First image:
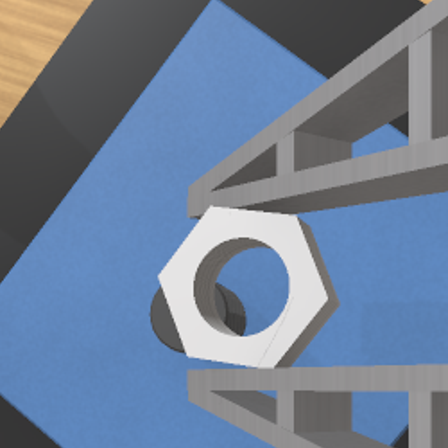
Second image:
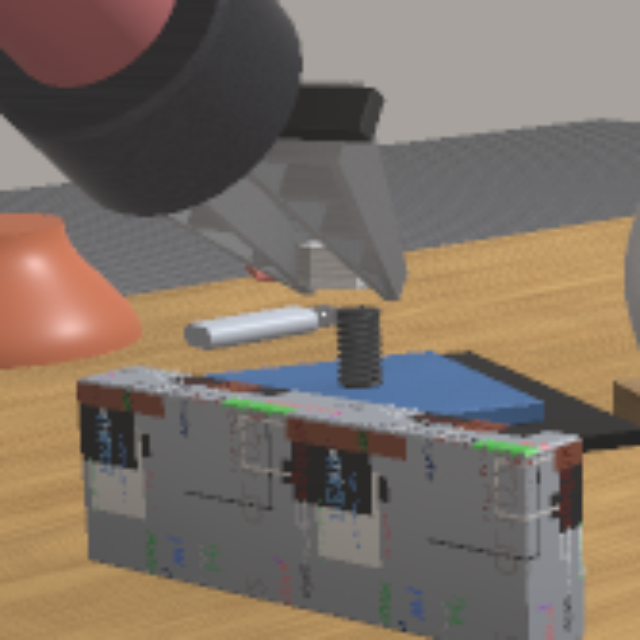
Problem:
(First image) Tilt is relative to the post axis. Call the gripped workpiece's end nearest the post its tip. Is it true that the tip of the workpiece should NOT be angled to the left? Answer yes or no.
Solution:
no

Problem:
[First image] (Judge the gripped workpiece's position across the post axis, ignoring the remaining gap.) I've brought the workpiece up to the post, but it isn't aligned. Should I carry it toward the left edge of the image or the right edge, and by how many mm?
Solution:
The left edge, 11.2 mm

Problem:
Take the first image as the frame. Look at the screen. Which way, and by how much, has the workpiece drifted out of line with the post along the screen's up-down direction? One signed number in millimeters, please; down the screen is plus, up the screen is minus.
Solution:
-1.9 mm

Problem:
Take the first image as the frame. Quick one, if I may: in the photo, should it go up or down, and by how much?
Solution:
Down, 1.9 mm

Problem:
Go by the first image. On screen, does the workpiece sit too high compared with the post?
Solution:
Yes
